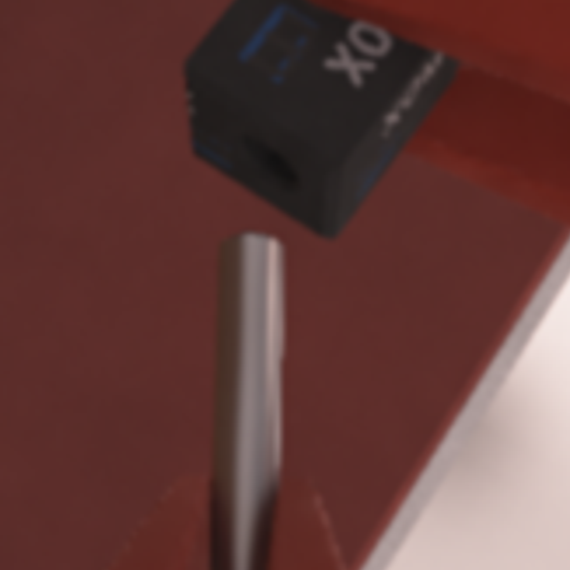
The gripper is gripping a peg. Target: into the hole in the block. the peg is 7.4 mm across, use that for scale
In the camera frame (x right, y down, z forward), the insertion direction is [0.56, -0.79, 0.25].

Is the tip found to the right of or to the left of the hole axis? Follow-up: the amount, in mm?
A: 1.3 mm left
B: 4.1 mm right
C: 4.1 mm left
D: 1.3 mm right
B
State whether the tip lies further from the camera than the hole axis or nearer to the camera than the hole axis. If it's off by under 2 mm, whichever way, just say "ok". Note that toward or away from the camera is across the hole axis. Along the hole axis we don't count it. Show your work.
Tip at (250, 244), hole at (267, 163)
Gap along the axis ≈ 8.7 mm
Pushed straight in, it lands at (293, 188)
Its miss has a component of 2.7 px further from the camera
Scale that way ≈ 3.16 px/mm
Offset = 2.7 / 3.16 = 0.9 mm
Answer: ok
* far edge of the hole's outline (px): (260, 173)
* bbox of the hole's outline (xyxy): [239, 140, 294, 186]
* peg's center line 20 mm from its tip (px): (246, 411)
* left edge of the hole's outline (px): (240, 142)
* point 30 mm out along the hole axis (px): (111, 366)
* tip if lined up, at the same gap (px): (223, 220)
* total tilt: 34 deg
